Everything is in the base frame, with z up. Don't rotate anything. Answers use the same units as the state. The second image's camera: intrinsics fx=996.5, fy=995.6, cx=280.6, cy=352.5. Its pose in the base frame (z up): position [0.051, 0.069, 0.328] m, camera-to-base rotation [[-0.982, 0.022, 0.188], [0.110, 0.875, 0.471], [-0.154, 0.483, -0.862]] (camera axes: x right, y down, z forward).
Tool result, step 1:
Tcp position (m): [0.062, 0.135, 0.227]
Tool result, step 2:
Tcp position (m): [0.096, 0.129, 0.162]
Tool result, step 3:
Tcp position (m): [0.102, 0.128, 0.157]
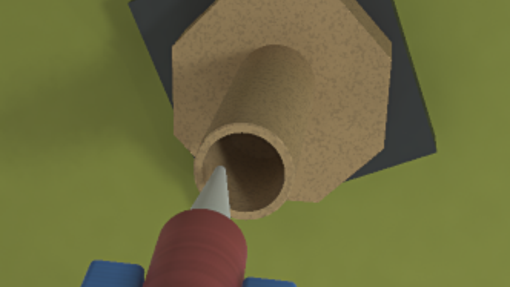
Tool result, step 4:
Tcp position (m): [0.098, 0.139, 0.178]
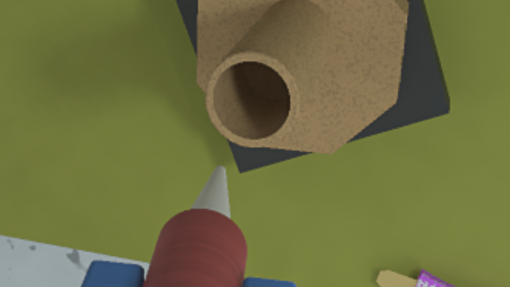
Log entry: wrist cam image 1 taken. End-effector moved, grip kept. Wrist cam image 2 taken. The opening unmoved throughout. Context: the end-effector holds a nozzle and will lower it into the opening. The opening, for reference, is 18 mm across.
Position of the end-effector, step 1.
[0.062, 0.135, 0.227]
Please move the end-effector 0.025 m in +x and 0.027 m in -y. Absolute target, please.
[0.123, 0.112, 0.178]
